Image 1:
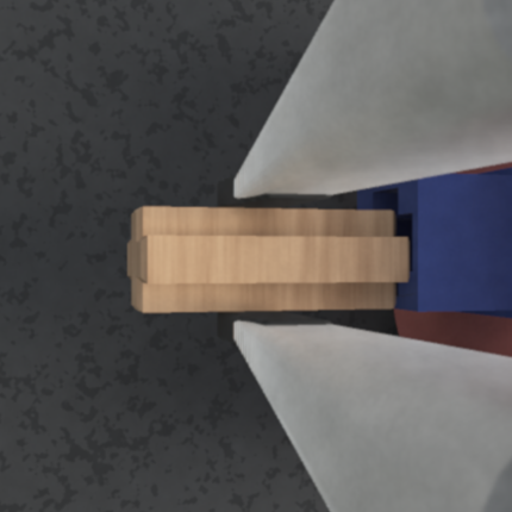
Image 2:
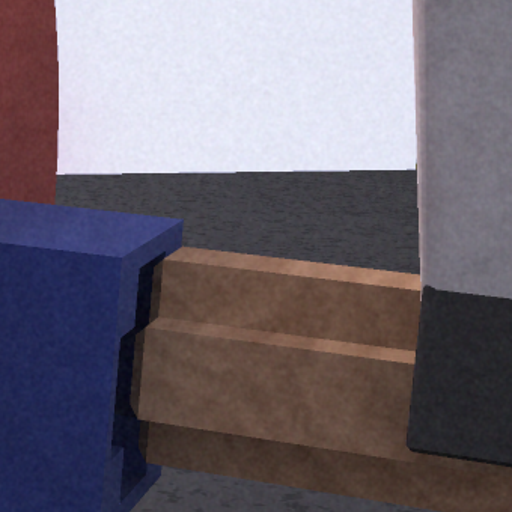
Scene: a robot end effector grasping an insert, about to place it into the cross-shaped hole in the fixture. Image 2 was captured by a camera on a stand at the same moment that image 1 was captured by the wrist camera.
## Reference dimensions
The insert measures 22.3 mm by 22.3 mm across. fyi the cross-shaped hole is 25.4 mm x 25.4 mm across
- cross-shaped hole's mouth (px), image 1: [384, 243]
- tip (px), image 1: [388, 259]
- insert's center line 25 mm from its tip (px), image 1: [287, 259]
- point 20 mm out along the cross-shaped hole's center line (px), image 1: [305, 243]
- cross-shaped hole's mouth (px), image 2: [142, 375]
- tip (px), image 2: [153, 351]
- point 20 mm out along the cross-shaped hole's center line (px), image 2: [334, 403]
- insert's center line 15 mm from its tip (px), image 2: [293, 371]
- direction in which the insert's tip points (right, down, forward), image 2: [-0.91, -0.11, 0.39]
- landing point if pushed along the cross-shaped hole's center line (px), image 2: [152, 351]
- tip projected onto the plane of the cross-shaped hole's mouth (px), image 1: [388, 259]

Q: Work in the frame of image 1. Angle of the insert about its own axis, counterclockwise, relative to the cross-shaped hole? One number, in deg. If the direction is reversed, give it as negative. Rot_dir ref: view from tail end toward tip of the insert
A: 0

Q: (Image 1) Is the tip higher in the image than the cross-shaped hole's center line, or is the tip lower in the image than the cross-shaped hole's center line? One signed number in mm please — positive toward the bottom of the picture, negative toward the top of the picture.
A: 4

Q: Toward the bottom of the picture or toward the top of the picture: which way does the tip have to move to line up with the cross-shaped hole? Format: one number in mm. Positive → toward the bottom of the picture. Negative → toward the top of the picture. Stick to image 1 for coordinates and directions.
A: -4

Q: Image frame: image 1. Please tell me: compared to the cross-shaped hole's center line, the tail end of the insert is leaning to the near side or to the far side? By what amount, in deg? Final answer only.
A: 0 degrees

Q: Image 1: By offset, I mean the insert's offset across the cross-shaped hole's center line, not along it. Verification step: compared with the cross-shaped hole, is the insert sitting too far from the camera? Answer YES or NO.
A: NO

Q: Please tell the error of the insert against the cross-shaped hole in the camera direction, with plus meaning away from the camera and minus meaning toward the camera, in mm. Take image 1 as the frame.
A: -2 mm
